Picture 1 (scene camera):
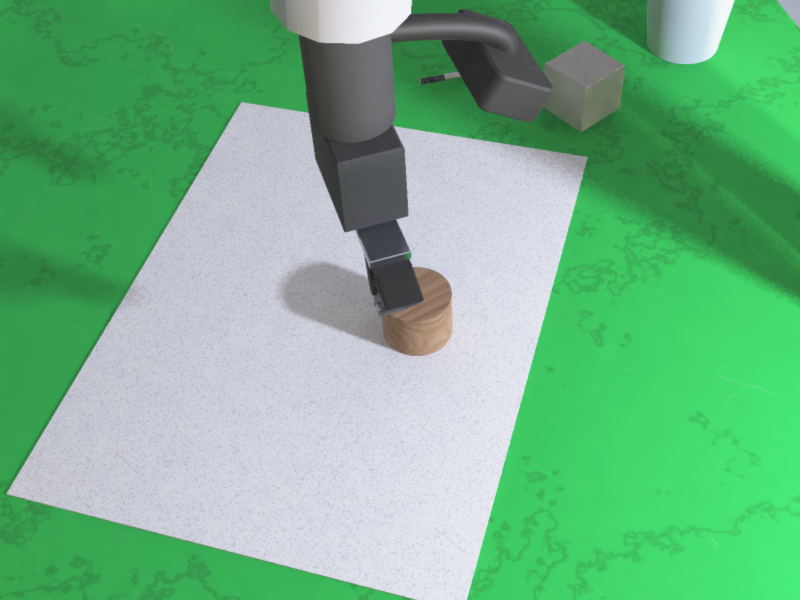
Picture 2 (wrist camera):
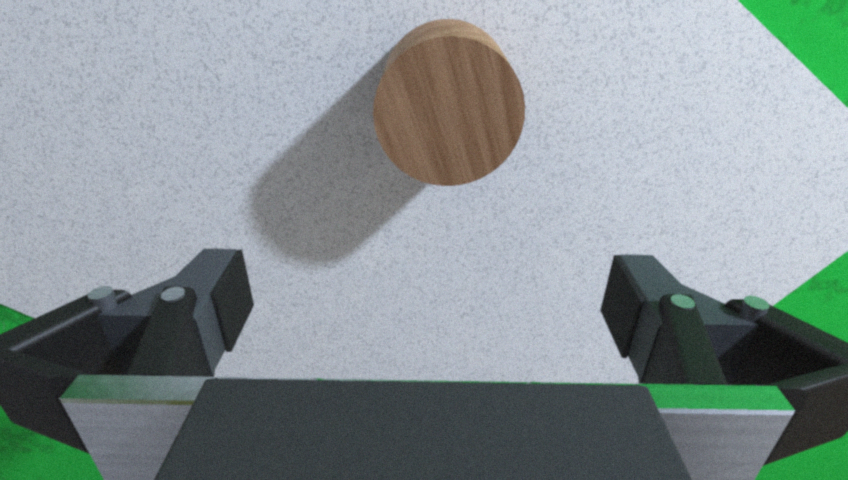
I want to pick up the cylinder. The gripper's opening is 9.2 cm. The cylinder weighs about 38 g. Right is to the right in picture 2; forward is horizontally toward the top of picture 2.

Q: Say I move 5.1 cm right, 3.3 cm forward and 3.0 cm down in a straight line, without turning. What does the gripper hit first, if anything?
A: Nothing
